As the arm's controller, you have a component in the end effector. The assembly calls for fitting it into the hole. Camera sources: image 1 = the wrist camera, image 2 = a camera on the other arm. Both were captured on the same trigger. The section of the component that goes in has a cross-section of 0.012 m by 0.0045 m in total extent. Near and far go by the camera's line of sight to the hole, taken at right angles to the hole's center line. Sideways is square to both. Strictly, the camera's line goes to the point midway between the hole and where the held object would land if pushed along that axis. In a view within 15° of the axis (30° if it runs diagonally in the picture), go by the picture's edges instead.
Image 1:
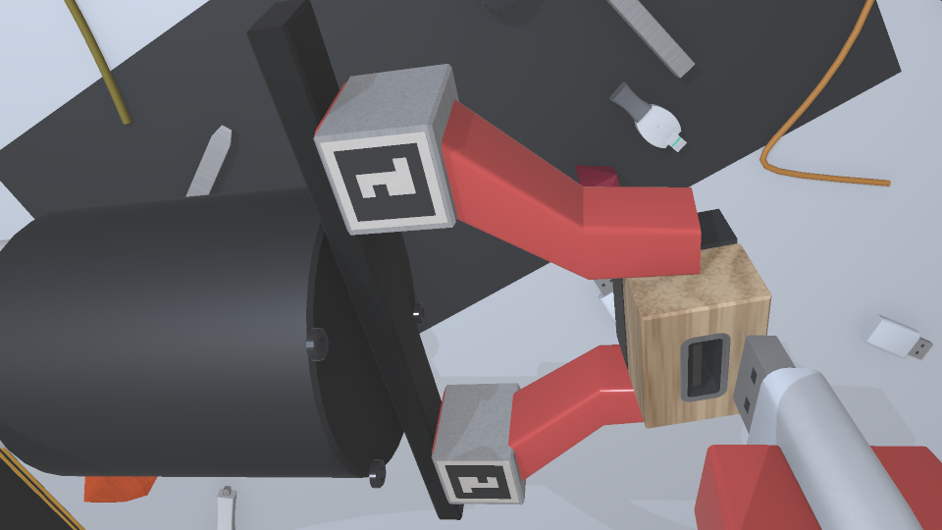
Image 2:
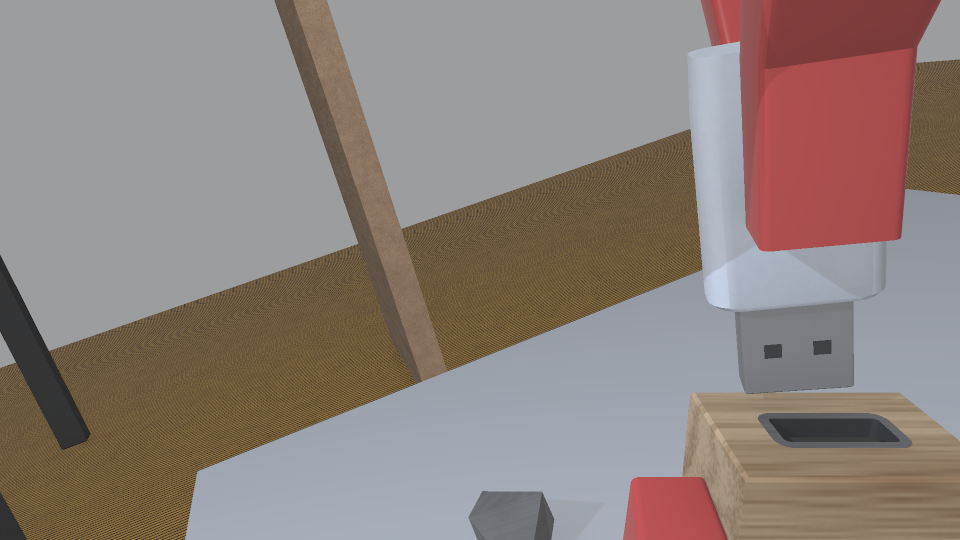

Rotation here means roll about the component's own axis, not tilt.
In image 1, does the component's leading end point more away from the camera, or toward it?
Away
